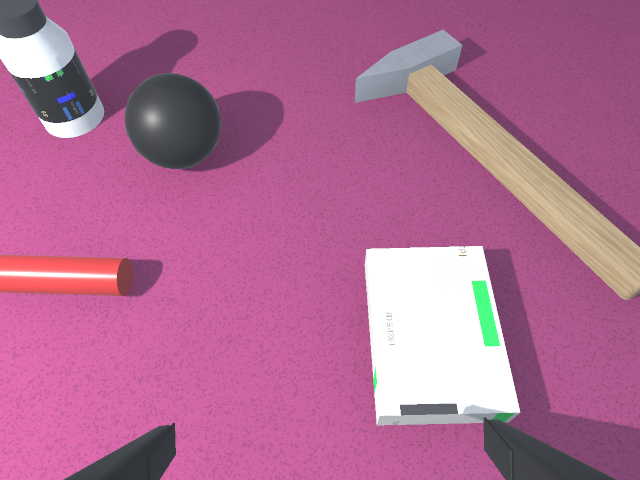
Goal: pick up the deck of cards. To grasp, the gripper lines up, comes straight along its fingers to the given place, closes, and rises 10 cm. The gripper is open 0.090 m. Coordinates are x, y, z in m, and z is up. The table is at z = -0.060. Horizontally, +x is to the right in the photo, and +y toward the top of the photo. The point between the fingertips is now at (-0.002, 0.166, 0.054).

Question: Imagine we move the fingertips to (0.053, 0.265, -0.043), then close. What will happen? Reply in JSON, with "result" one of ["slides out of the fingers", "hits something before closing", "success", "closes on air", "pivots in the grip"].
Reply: {"result": "success"}

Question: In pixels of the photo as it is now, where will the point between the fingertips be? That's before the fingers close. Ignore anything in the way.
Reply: (427, 287)

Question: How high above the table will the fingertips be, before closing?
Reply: 0.017 m

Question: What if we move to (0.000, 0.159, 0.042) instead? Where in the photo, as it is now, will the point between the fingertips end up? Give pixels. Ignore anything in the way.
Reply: (335, 466)

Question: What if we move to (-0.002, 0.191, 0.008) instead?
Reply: (329, 394)
